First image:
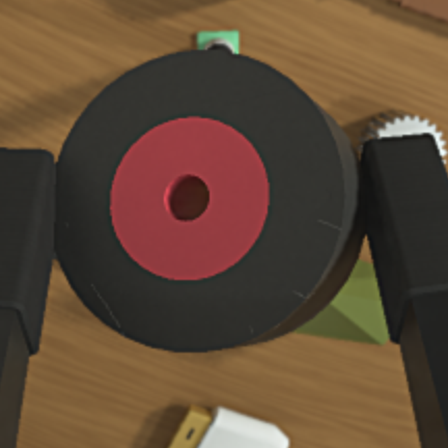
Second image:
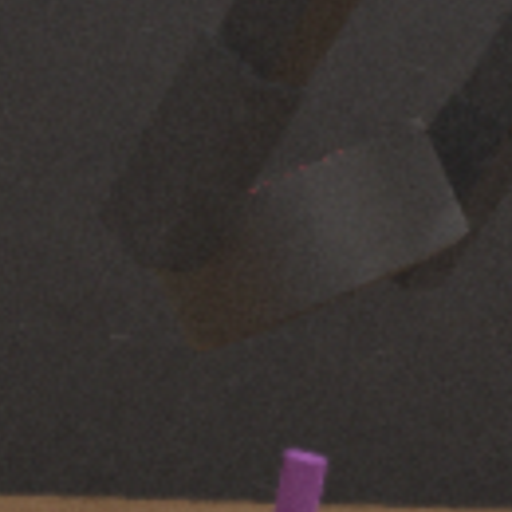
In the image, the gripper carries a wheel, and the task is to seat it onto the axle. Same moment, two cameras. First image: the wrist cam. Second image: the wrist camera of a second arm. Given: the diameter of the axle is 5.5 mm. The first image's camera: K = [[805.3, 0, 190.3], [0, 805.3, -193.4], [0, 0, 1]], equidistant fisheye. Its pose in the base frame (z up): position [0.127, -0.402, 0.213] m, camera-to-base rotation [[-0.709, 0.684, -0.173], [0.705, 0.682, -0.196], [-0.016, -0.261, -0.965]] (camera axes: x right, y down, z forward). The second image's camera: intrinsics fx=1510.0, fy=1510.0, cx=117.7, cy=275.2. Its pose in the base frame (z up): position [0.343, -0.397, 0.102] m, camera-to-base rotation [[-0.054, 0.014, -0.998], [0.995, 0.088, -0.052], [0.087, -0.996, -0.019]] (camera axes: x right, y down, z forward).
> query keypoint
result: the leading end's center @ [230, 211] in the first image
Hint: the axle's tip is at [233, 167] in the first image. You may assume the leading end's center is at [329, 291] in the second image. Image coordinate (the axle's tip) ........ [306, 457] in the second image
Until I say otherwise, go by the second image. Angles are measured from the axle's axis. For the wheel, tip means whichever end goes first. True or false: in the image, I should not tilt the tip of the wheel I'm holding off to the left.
False
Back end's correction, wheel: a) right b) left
a
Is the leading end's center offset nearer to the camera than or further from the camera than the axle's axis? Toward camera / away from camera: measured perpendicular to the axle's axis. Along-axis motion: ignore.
Nearer
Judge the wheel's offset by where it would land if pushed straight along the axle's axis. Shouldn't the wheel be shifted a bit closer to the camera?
No
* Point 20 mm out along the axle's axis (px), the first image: [238, 209]
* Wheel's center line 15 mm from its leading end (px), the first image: [190, 198]
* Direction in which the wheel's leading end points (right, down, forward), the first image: [0.37, 0.54, 0.75]
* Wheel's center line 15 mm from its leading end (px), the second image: [282, 186]
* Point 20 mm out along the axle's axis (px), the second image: [335, 310]
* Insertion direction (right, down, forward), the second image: [-0.18, 0.98, 0.11]
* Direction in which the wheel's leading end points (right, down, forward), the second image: [0.41, 0.91, 0.02]
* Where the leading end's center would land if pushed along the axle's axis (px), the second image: [296, 455]
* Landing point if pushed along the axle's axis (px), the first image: [225, 164]
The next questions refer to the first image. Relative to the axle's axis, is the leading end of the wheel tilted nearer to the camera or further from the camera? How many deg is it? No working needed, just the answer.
Further, 30.0°
